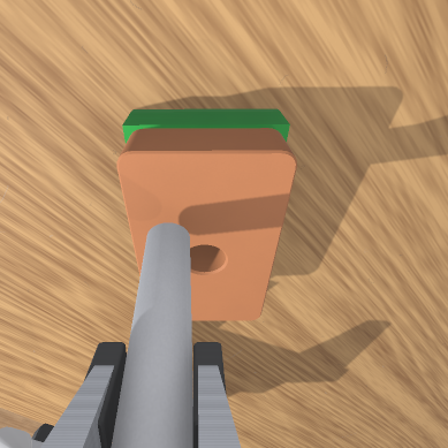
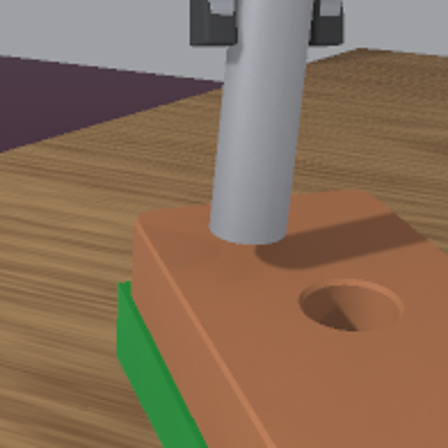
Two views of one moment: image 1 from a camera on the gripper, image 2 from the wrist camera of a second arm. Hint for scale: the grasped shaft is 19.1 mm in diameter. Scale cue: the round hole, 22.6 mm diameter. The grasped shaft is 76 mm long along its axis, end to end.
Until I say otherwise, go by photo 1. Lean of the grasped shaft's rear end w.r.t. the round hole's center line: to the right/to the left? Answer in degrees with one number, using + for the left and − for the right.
-3
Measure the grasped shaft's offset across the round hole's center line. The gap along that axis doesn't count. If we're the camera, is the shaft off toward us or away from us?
toward us
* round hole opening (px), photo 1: [204, 260]
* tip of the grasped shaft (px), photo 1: [168, 238]
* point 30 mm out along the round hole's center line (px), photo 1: [205, 318]
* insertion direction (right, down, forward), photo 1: [0.01, -0.55, 0.84]
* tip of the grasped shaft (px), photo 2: [248, 229]
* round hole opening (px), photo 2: [351, 303]
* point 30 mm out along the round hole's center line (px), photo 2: [363, 183]
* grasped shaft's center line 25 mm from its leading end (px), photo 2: [258, 132]
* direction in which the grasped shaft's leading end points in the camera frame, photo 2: [-0.13, 0.97, 0.20]
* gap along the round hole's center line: 9 mm
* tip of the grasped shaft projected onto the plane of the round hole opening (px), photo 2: [245, 262]
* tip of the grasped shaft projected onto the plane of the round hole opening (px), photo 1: [170, 223]
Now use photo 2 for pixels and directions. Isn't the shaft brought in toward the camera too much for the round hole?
No
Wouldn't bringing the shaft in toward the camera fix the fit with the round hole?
Yes
